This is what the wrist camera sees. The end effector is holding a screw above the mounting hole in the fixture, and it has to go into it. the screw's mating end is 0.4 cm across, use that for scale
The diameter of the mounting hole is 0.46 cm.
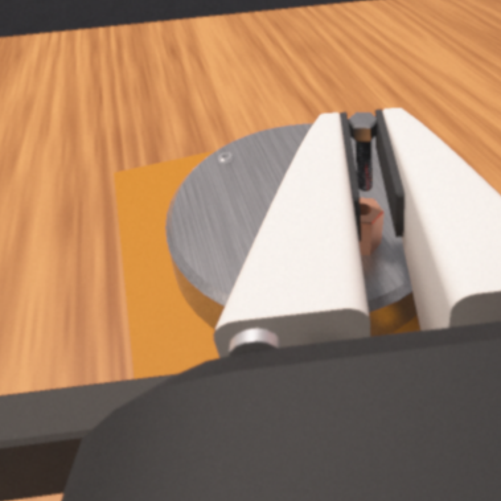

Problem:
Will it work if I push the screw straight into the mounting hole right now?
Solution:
Not yet. Tilt the screw's back end 4.2 deg to the right, pivoting on its leading end. Then push it straight in.
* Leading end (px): (364, 186)
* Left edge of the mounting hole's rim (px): (353, 208)
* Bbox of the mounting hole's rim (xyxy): [353, 203, 371, 215]
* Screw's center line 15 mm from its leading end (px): (363, 136)
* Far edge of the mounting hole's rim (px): (363, 203)
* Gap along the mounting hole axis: 7 mm
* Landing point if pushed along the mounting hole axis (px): (363, 209)
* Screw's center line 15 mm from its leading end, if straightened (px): (368, 135)
